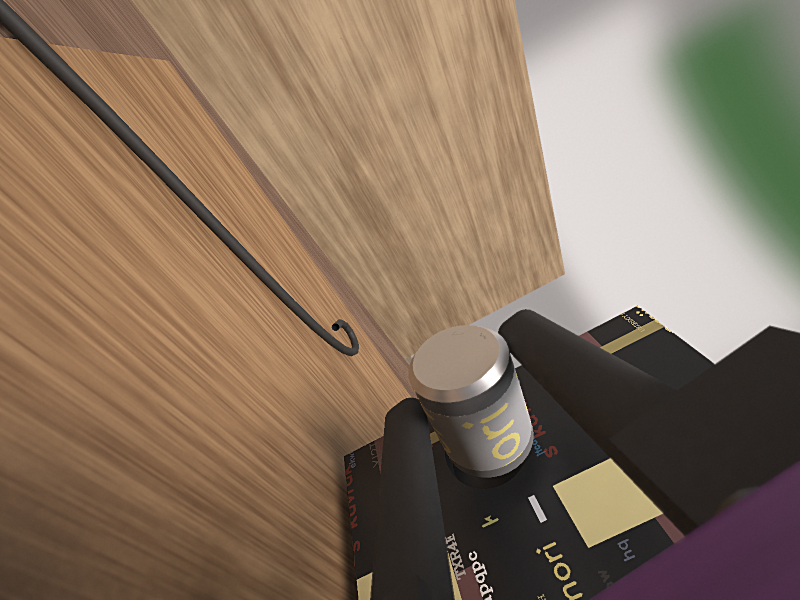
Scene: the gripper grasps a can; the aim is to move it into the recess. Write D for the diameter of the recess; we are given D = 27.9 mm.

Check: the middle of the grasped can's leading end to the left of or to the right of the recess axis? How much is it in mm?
2.2 mm right

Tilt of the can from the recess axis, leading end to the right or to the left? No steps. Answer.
Left

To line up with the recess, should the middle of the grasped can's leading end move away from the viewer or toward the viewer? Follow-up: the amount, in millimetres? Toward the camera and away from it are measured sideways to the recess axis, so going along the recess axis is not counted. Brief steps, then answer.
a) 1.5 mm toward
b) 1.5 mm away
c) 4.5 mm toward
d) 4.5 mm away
Leading end at [488, 438], recess at [484, 445]
Gap along the axis ≈ 8.6 mm
Pushed straight in, it lands at [497, 452]
Its miss has a component of 13.1 px toward the viewer
Scale that way ≈ 2.91 px/mm
Offset = 13.1 / 2.91 = 4.5 mm
Answer: d

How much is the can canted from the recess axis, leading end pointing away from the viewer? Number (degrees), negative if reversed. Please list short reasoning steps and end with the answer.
Leading end at [488, 438]
30 mm back along its center line: [461, 371]
If it were straight, that would be at [453, 381]
The difference has a component of 4.4 px away from the viewer
At about 2.92 px/mm, that's 4.4 / 2.92 = 1.5 mm
Its back end leans asin(1.5 / 30) = 3° that way, so its leading end points toward the viewer
Answer: -3

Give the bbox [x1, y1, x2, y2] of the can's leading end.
[452, 408, 527, 474]

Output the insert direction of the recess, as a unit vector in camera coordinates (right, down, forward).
[0.44, 0.70, 0.56]

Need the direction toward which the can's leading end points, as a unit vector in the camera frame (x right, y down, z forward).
[0.36, 0.78, 0.51]

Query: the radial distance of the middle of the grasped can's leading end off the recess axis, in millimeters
5.0
